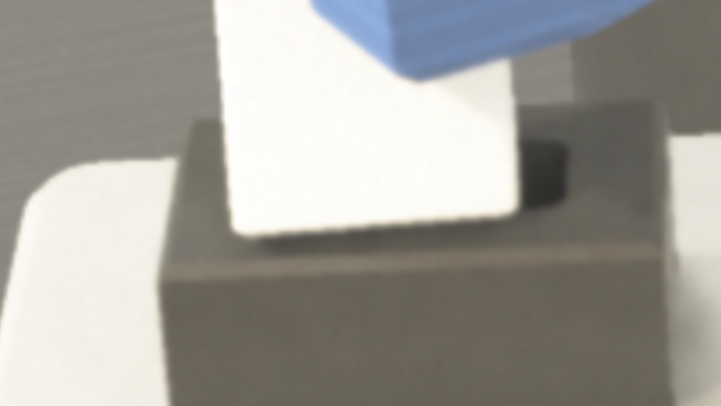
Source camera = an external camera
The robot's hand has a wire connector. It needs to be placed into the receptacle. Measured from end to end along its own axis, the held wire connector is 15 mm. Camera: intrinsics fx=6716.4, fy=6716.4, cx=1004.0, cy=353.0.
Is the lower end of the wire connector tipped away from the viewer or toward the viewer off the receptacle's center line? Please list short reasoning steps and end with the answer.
If it were straight, the wire connector would be seen about 65° from end-on
It's seen about 69° from end-on
Its top leans 69 - 65 = 4° away from the viewer, so its lower end points toward the viewer
Answer: toward
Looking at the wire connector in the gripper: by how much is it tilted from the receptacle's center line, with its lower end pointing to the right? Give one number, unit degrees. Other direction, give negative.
-1
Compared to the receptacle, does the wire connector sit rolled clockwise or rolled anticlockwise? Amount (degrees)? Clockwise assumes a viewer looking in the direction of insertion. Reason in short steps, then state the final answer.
Across its lower end, its midline runs from (234, 215) to (515, 193)
Matched to the receptacle, that would run from (234, 209) to (515, 198)
So it's rolled about 6° anticlockwise
Answer: anticlockwise, 6 degrees
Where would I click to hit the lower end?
(375, 204)
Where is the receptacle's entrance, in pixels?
(416, 179)
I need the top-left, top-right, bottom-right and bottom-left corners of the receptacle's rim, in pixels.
(271, 152), (569, 138), (565, 207), (261, 221)
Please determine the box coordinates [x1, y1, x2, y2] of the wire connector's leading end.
[232, 168, 520, 240]
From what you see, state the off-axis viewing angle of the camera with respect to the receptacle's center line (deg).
65 degrees
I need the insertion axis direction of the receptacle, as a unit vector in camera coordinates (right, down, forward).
[0.03, 0.89, 0.45]
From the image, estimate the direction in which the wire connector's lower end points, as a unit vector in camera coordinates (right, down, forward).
[0.03, 0.92, 0.38]
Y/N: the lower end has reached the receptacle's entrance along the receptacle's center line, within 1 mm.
yes
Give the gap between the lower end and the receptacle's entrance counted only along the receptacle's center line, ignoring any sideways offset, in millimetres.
0.3 mm
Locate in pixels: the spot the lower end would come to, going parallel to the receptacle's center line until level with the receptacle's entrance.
(375, 213)
